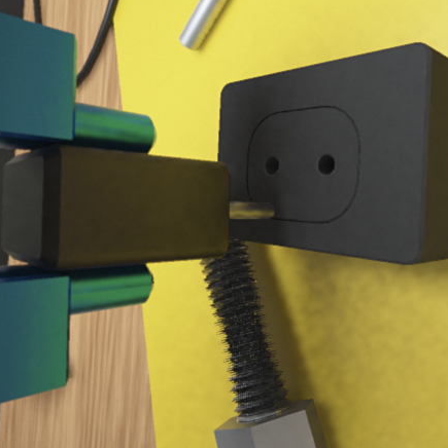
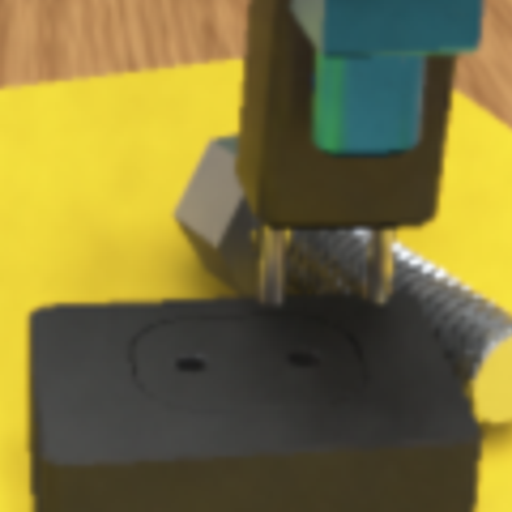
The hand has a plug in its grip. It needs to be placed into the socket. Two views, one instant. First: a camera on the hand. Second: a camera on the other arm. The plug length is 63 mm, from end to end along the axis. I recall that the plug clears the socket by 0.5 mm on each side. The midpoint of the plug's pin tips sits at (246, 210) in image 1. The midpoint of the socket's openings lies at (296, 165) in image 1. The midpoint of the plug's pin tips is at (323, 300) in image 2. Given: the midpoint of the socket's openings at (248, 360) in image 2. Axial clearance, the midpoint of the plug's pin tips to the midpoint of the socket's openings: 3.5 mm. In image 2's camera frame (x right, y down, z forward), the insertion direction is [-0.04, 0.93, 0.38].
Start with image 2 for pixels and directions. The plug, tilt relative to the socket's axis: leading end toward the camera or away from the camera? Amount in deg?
Toward, 1 deg

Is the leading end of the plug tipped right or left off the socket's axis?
Left

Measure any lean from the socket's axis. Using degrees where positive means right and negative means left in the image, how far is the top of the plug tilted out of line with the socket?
2°

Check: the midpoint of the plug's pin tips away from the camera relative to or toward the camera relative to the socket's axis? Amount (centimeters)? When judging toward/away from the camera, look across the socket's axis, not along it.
Away, 1.61 cm

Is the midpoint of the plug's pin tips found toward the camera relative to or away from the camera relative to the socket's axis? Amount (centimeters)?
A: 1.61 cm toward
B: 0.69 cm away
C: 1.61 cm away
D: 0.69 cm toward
C

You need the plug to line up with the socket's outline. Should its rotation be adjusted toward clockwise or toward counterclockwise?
It should be adjusted toward clockwise.

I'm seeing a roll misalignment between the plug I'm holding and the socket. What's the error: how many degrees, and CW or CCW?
3° CCW

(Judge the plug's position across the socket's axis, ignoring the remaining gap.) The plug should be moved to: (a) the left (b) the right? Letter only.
a

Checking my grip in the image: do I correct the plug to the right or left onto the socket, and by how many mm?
Left, 12.3 mm

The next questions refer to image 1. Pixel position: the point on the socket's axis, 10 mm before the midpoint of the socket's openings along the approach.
(272, 162)

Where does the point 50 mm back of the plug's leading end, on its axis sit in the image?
(82, 207)

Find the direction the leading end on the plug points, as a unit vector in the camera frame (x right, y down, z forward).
[0.75, 0.03, 0.66]

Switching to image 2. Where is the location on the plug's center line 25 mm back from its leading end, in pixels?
(337, 169)

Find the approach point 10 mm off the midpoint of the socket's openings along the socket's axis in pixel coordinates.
(250, 307)

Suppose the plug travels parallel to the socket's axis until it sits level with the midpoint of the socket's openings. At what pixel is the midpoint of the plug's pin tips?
(322, 317)

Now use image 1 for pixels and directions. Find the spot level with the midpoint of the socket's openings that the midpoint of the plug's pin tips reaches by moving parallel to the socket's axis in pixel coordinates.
(255, 210)

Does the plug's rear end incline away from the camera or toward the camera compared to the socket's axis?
Away

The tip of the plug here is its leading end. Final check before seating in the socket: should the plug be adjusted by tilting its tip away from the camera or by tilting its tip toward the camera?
It should be adjusted by tilting its tip 2° away from the camera.
